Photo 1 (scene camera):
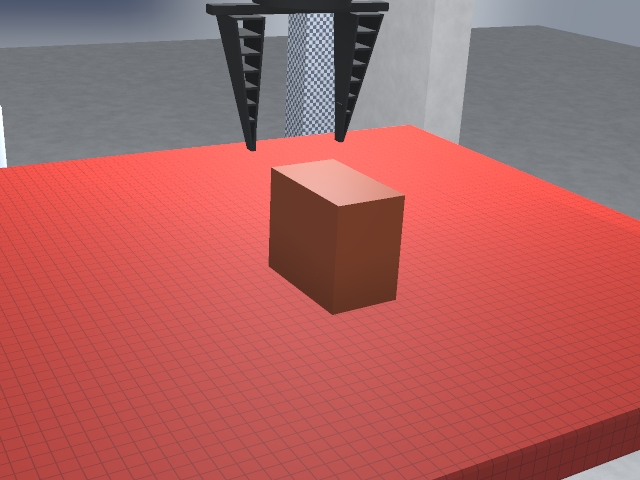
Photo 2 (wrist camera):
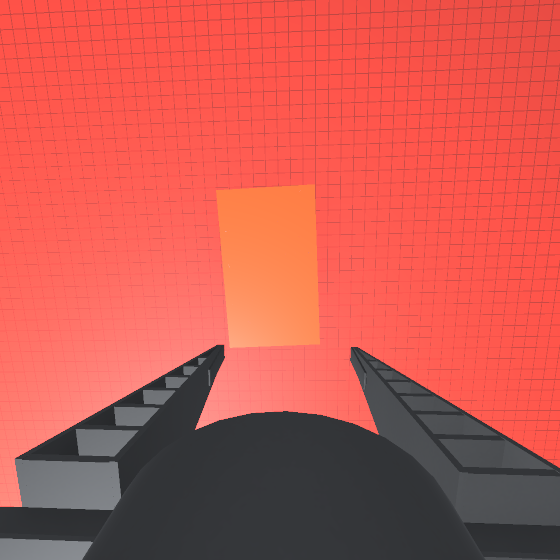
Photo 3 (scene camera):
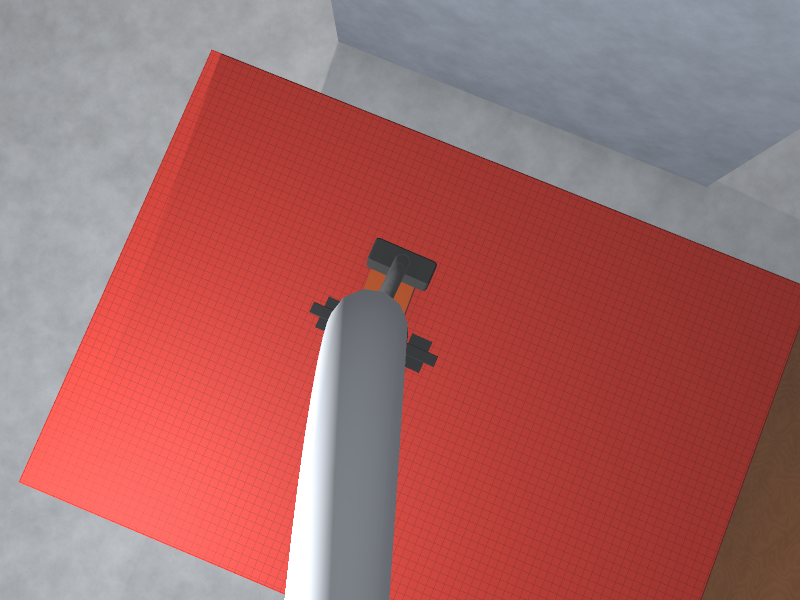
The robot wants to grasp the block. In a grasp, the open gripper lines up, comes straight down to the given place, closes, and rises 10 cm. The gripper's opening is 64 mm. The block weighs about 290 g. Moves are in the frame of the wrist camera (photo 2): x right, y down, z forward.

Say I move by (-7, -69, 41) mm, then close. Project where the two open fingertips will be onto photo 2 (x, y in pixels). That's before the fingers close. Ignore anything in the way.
(226, 229) and (324, 230)

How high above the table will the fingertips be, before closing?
37 mm

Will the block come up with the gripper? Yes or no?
Yes
